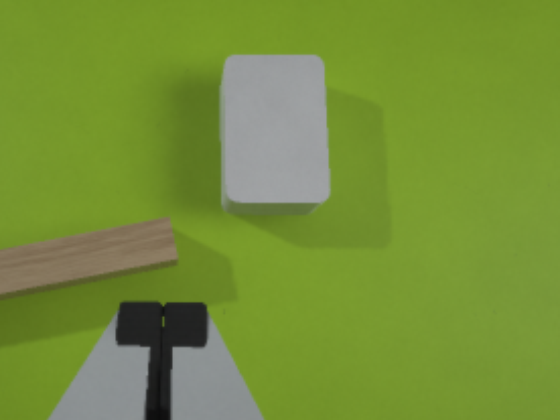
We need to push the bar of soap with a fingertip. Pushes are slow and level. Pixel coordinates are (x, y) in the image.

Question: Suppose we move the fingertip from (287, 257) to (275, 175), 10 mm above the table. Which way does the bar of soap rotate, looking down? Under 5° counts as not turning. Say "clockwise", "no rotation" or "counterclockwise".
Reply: no rotation
